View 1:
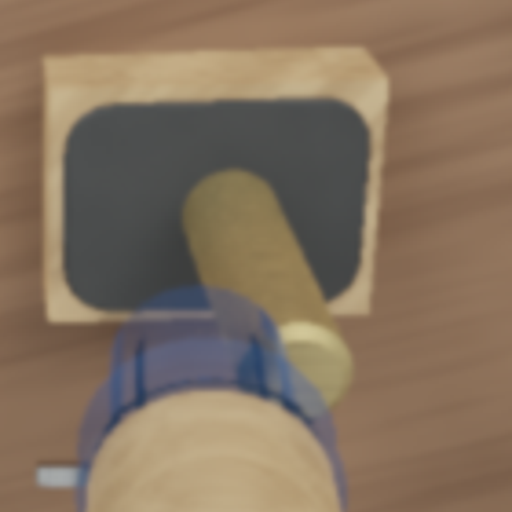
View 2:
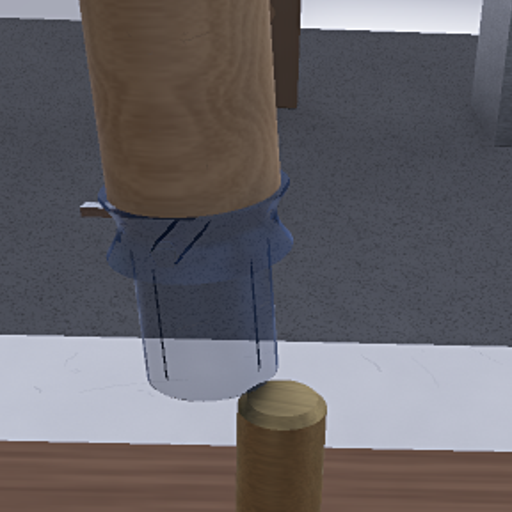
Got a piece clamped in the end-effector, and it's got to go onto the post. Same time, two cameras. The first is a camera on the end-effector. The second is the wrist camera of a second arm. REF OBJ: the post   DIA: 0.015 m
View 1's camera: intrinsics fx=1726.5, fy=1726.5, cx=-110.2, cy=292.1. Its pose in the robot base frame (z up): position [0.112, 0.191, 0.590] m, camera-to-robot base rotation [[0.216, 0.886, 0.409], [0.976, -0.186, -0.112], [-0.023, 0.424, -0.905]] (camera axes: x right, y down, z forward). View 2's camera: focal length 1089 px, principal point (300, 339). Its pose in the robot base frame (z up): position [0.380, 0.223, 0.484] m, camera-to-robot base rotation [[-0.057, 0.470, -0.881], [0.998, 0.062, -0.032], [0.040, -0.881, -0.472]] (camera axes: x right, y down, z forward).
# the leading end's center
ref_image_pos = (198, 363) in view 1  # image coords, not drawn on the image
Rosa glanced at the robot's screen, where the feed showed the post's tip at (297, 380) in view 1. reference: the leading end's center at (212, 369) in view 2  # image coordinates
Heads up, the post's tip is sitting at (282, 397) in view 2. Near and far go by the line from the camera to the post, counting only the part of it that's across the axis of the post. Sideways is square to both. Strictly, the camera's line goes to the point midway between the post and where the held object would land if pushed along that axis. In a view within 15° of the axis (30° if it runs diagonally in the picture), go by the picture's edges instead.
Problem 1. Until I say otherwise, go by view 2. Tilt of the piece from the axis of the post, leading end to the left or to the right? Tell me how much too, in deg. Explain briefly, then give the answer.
Leading end at (212, 369)
50 mm back along its center line: (182, 76)
If it were straight, that would be at (213, 78)
The difference has a component of 31.4 px to the left
At about 6.74 px/mm, that's 31.4 / 6.74 = 4.7 mm
Its rear end leans asin(4.7 / 50) = 5° that way, so its leading end points to the right
Answer: 5° right
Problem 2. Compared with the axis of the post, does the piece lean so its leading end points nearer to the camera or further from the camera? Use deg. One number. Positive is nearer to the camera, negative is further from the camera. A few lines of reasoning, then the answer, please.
If it were straight, the piece would be seen about 60° from end-on
It's seen about 62° from end-on
Its rear end leans 62 - 60 = 2° further from the camera, so its leading end points nearer to the camera
Answer: 2
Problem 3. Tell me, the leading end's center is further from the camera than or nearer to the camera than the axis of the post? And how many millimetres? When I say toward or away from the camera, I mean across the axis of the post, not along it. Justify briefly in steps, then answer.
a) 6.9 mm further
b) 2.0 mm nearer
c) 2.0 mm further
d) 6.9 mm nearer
View 2: leading end at (212, 369), post at (282, 397)
View 1: leading end at (198, 363), post at (297, 380)
Let g be the gap along the axis, d the offset away from view 2's camera, and s the offset to the right in view 2
s ≈ -11.7 mm
In view 2 it looks 4.4 mm out along the axis: 0.85 g + 0.52 d + 0.02 s = 4.4
In view 1 it looks -6.5 mm out along the axis: 0.5 g - 0.86 d + 0.1 s = -6.5
Solving: g = 1.2 mm, d = 6.9 mm
Answer: a
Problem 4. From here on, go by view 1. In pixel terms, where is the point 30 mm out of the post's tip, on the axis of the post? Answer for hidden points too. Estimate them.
(347, 503)
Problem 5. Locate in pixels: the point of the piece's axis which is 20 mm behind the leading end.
(204, 441)
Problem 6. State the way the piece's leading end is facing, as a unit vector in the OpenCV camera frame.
[0.12, -0.42, 0.90]
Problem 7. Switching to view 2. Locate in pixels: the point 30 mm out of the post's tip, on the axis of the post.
(288, 229)
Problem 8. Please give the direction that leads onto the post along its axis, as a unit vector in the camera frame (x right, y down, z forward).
[-0.04, 0.88, 0.47]
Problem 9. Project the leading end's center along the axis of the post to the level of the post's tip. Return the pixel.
(212, 375)
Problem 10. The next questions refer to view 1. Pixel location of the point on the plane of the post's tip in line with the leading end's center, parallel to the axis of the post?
(196, 359)
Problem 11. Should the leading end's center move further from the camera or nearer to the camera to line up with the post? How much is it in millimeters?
7.7 mm further
